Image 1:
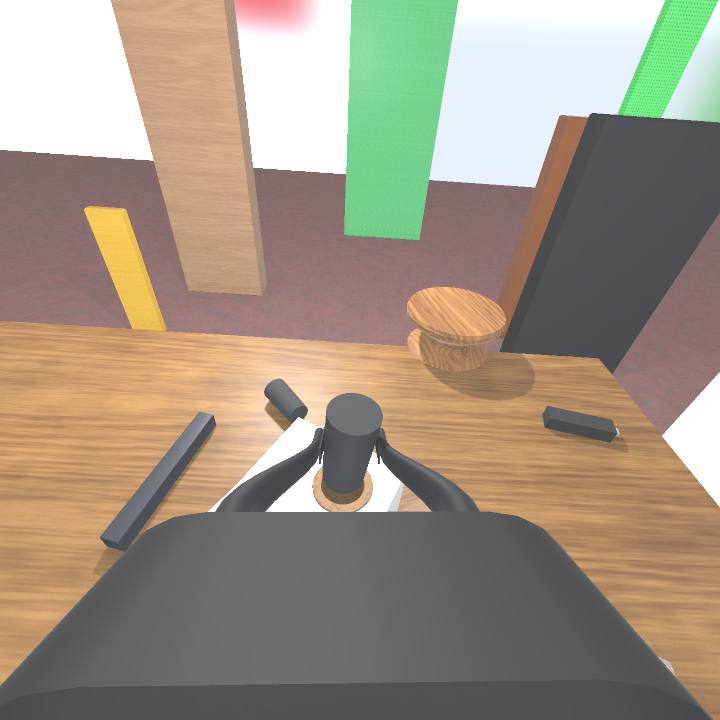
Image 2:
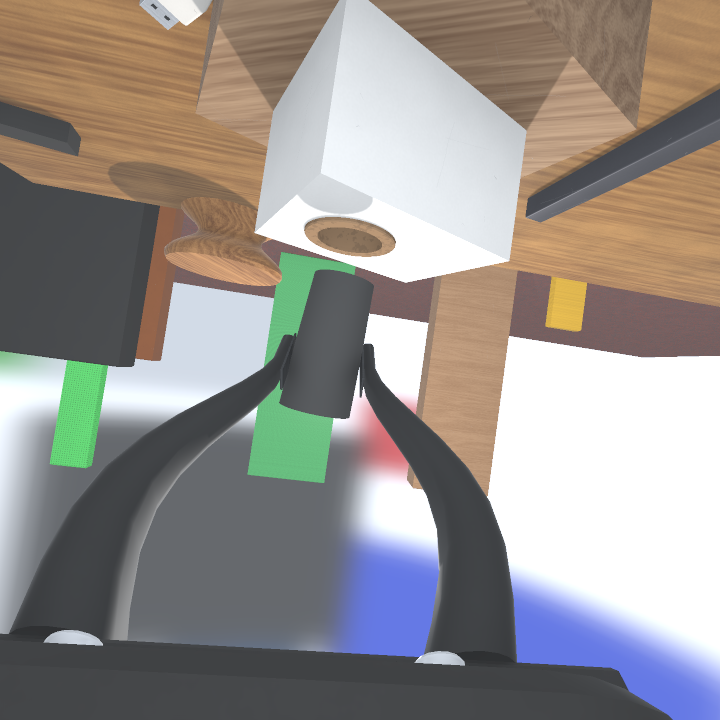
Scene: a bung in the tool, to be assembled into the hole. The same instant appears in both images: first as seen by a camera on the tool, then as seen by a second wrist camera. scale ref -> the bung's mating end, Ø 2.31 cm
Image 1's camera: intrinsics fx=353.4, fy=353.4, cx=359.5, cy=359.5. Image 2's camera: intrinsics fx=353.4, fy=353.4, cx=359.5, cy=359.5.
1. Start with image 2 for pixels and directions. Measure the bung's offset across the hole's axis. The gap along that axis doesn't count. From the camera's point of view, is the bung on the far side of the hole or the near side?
The near side

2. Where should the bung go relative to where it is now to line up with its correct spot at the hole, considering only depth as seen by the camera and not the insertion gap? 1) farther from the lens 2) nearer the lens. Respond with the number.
1

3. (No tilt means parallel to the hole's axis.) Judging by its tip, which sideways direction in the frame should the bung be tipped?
Left

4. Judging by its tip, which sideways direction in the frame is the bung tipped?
Right
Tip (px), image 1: (343, 474)
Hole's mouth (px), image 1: (342, 484)
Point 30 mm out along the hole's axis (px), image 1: (344, 449)
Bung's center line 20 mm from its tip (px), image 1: (347, 450)
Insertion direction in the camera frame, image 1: [-0.06, 0.78, 0.62]
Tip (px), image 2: (344, 280)
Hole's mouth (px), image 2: (349, 241)
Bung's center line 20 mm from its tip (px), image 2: (331, 336)
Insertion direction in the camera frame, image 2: [0.14, -0.99, 0.03]
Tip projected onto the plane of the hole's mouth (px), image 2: (350, 236)
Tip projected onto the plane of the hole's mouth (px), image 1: (342, 491)
